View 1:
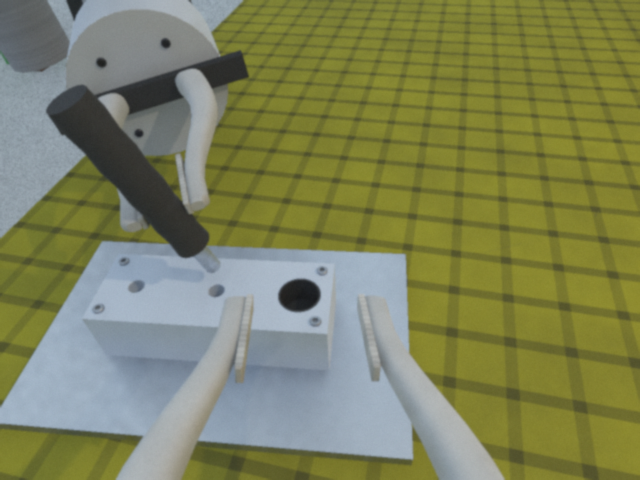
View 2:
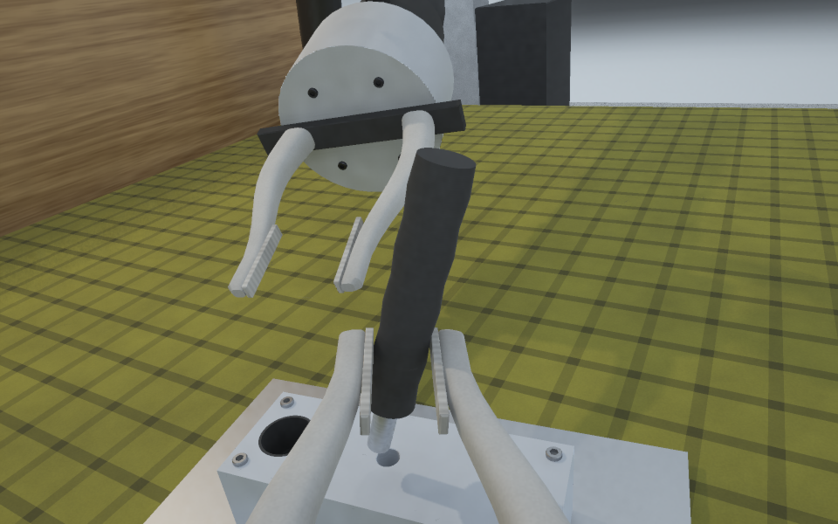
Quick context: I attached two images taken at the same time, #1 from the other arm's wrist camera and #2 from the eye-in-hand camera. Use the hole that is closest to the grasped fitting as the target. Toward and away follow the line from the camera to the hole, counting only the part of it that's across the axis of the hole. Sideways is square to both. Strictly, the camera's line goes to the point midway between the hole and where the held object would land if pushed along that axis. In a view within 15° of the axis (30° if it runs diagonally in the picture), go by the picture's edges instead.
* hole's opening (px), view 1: [216, 290]
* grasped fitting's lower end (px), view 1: [213, 266]
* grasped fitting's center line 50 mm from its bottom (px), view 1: [147, 191]
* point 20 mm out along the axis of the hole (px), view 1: [207, 260]
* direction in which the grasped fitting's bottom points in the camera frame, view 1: [0.33, 0.61, 0.72]
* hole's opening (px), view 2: [388, 457]
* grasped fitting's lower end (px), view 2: [378, 444]
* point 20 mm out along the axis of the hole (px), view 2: [379, 409]
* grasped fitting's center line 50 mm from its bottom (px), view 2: [411, 307]
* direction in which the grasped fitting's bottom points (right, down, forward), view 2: [-0.21, 0.88, 0.43]
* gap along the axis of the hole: 10.5 mm
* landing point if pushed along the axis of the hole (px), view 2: [382, 469]
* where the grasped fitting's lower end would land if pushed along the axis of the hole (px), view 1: [218, 282]

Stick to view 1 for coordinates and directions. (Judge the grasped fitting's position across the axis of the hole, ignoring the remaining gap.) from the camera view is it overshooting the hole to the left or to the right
to the right

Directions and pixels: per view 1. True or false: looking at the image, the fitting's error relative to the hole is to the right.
True

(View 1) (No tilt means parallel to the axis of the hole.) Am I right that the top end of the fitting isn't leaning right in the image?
Yes

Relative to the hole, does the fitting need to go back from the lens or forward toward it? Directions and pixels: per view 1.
Forward toward the lens, 4.7 mm.

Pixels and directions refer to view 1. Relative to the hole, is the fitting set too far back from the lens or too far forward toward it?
Too far back from the lens, 4.7 mm.
